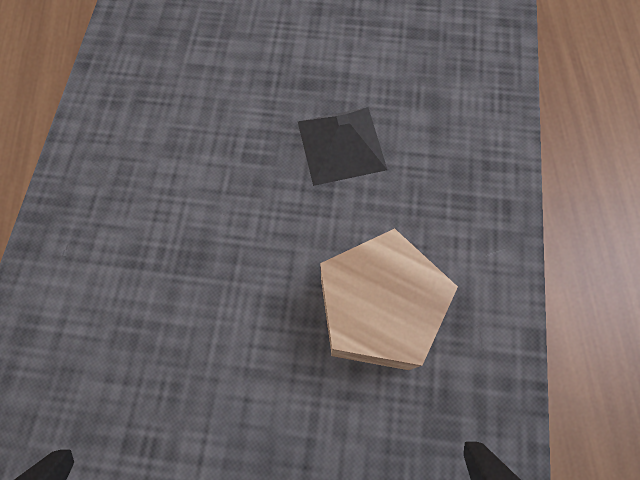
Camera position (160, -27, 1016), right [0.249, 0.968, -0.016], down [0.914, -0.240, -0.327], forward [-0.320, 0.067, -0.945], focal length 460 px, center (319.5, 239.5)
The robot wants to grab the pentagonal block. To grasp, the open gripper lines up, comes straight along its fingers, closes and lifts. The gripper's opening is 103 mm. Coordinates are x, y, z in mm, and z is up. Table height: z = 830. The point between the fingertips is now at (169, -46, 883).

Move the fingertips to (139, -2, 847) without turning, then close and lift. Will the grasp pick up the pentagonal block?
Yes
